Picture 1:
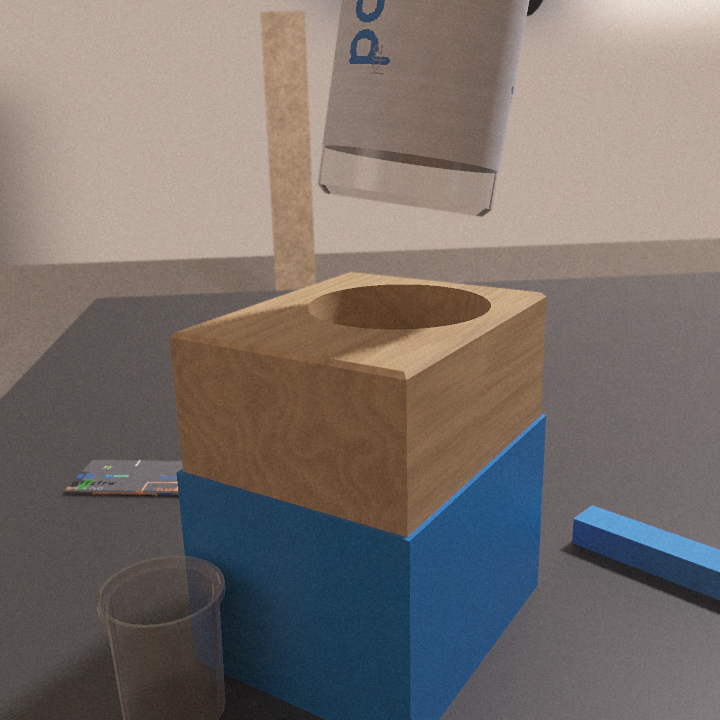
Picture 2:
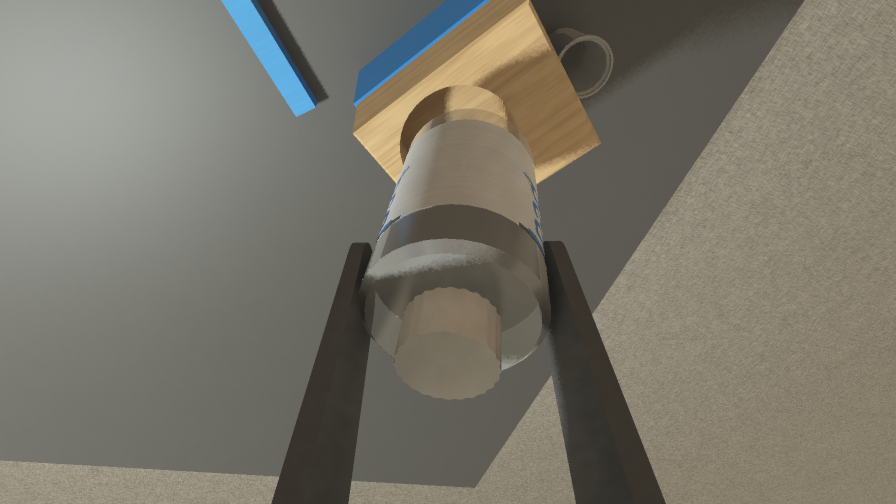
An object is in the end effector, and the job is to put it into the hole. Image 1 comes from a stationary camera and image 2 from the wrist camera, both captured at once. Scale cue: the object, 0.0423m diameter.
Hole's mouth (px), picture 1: [398, 304]
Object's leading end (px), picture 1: [403, 205]
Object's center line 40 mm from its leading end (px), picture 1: [430, 31]
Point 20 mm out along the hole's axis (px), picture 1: [397, 225]
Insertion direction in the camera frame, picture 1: [0.02, 0.95, 0.31]
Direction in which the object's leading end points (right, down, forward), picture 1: [-0.15, 0.97, 0.19]
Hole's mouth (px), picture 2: [459, 146]
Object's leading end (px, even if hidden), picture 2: [469, 167]
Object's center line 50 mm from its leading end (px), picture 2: [459, 260]
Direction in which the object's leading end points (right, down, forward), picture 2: [0.09, -0.63, 0.77]
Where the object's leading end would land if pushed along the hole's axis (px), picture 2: [459, 139]
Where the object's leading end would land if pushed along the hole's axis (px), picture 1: [404, 307]

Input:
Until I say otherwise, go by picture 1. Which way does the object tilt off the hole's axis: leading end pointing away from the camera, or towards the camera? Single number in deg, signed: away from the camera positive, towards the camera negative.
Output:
-7

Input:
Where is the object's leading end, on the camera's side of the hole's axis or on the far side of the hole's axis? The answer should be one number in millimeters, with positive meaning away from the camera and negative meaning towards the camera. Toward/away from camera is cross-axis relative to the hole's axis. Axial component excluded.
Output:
-2.6

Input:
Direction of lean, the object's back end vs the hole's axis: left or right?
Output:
Right

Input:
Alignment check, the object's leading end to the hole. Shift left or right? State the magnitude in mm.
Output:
Left, 1.3 mm

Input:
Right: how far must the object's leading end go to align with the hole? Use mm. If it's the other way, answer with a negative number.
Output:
-1.3

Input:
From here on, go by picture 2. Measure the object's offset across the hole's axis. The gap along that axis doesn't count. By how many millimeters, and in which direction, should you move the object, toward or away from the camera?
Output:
2.8 mm away from the camera

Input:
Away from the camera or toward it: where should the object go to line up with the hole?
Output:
Away from it
